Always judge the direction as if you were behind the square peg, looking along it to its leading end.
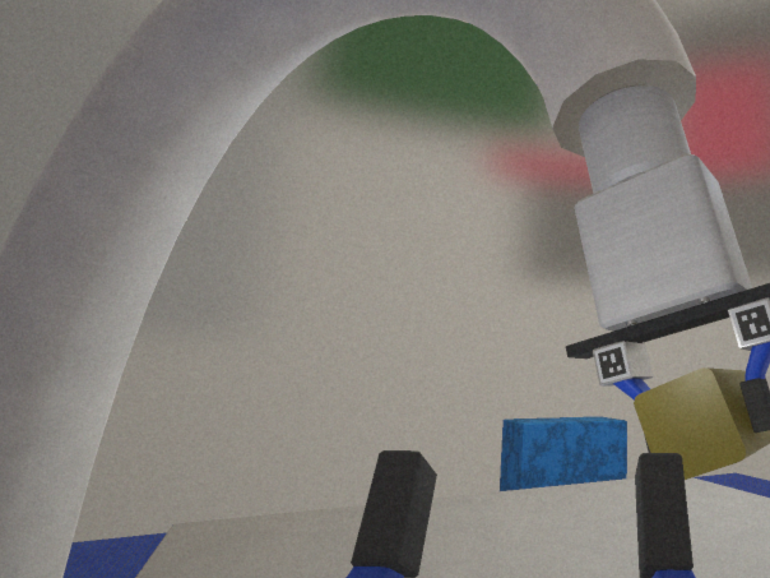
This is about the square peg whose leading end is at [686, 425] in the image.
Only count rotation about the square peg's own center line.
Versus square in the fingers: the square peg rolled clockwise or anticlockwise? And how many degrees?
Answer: 8 deg clockwise

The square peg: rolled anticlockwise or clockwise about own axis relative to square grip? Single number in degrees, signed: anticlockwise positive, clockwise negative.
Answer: -8
